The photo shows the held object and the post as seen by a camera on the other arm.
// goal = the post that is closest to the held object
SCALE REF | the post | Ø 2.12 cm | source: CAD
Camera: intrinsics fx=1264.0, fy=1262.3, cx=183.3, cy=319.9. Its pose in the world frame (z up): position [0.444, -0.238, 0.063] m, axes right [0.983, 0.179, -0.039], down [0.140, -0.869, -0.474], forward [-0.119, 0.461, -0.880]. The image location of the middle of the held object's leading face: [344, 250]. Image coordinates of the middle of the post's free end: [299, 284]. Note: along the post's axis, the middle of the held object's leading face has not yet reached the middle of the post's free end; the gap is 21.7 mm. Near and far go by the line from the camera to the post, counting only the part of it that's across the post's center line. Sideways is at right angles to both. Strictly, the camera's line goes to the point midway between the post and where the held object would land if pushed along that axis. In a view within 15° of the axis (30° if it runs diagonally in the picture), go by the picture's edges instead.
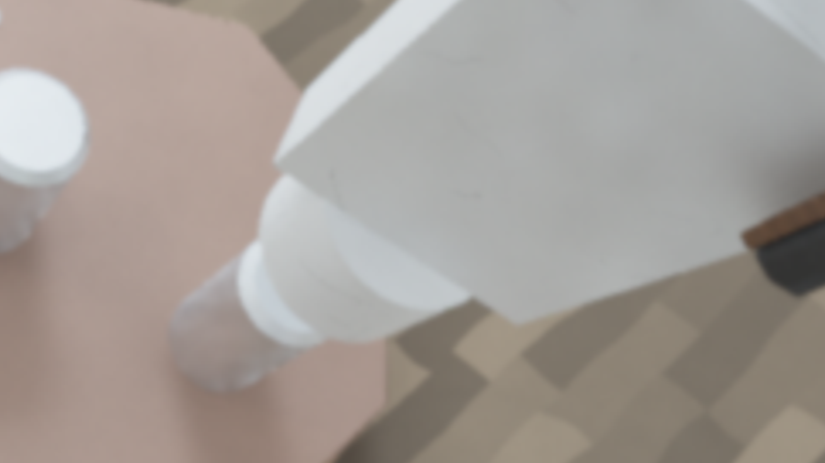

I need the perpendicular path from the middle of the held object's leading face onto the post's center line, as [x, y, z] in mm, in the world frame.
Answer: [2.4, 2.5, -0.9]

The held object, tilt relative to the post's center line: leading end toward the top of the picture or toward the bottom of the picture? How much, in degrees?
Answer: up, 3°

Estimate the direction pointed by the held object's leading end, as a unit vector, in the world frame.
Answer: [-0.45, 0.13, -0.88]

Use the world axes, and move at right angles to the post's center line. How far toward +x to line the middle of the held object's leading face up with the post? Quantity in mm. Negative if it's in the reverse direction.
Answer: 2.4

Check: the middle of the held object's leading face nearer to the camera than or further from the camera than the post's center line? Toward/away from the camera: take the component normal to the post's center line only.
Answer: nearer

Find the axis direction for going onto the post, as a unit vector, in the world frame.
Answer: [-0.43, 0.10, -0.90]

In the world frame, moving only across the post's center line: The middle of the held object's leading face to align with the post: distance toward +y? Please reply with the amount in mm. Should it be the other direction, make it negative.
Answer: 2.5
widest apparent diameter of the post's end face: 98 px
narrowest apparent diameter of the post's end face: 83 px
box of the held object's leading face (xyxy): [258, 161, 424, 342]
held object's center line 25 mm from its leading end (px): [433, 197]
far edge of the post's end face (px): [333, 261]
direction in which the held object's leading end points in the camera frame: [-0.39, 0.25, 0.89]
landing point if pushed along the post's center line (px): [283, 292]
